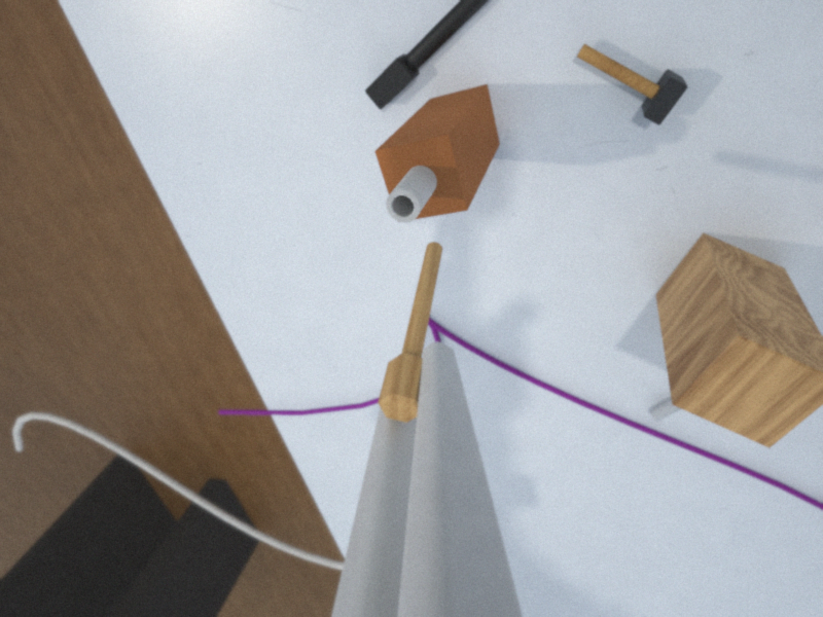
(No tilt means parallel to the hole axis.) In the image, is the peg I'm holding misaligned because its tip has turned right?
No
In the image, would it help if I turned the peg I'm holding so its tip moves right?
Yes
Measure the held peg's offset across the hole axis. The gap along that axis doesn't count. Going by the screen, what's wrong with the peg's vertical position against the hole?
It's low
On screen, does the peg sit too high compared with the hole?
No
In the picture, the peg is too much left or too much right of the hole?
Too much right
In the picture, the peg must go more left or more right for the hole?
More left
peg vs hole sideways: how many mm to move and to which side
11.5 mm, left
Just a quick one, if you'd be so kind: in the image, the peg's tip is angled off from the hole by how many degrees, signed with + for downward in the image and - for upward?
-8°
